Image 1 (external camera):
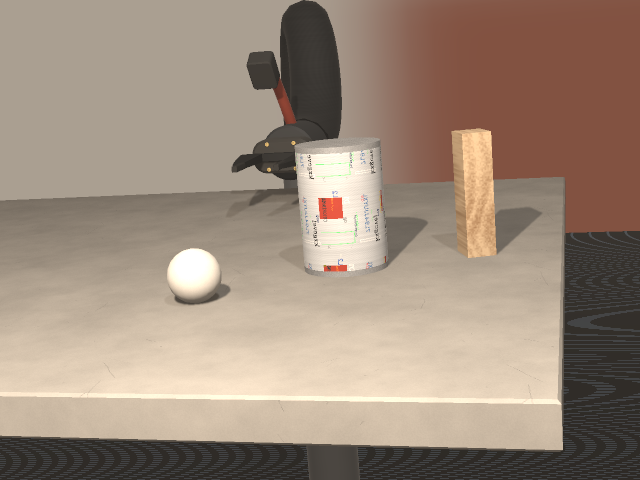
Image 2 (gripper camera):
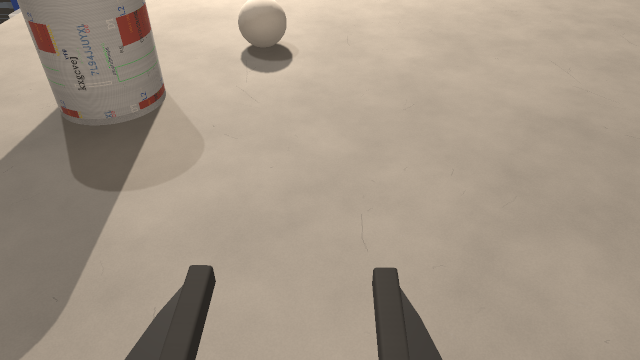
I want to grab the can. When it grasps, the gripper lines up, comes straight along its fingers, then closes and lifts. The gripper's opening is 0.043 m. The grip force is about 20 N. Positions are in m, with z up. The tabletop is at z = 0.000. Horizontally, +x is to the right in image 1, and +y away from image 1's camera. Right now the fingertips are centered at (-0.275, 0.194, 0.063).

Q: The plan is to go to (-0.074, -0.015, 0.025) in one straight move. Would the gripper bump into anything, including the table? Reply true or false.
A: true
